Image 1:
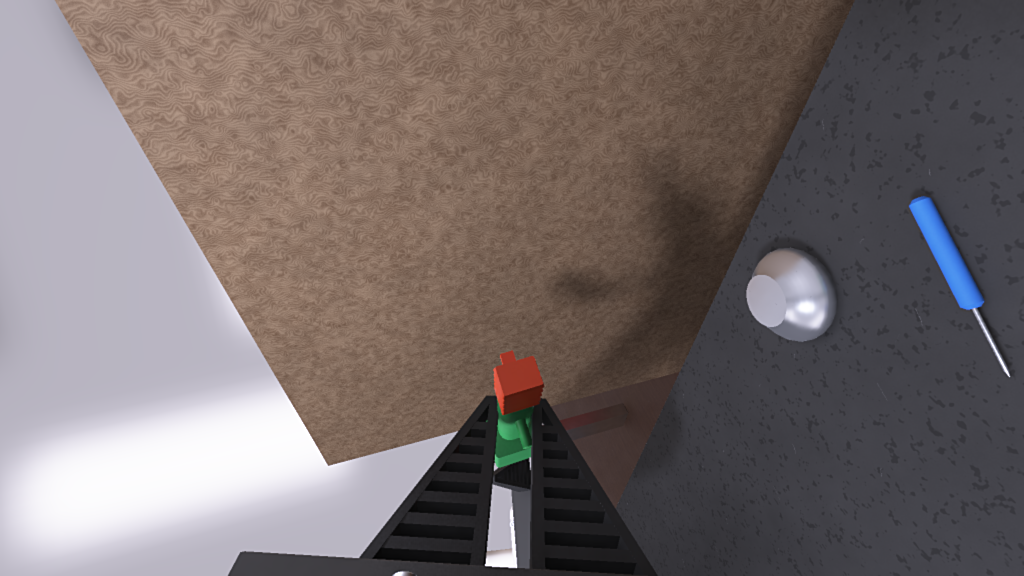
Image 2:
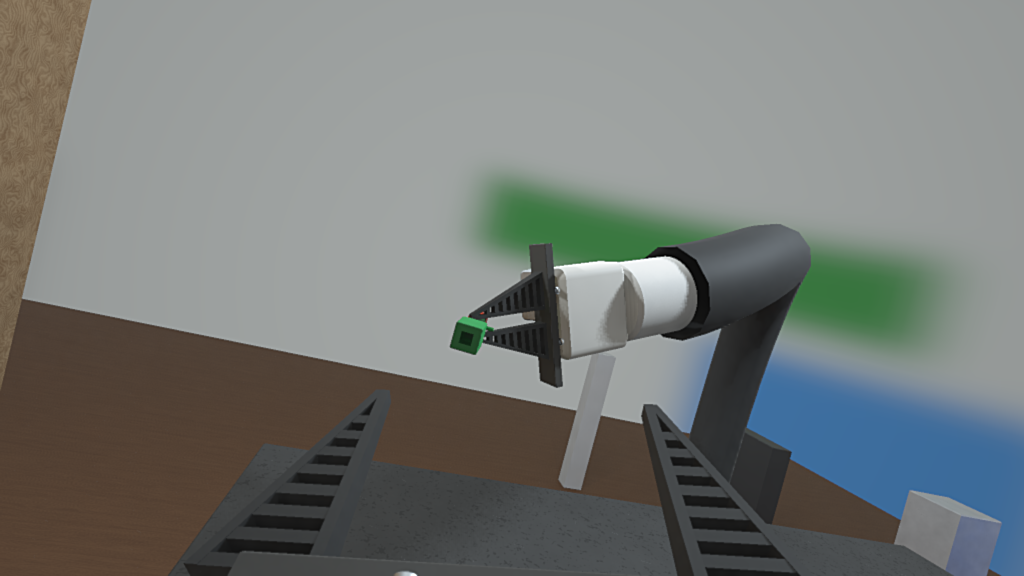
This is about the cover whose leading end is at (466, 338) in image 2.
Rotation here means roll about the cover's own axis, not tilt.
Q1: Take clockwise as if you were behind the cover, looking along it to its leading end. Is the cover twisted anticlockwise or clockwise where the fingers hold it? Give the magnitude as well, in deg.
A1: 21° anticlockwise
